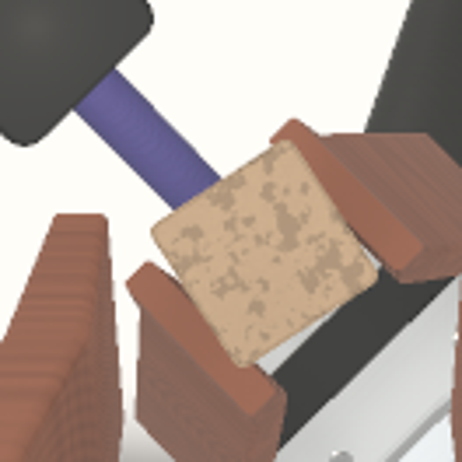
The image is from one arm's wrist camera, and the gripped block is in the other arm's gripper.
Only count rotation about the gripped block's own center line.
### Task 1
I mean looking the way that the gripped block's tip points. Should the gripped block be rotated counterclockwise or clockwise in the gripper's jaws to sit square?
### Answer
clockwise
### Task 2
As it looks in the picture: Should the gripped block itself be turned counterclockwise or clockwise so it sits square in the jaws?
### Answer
counterclockwise
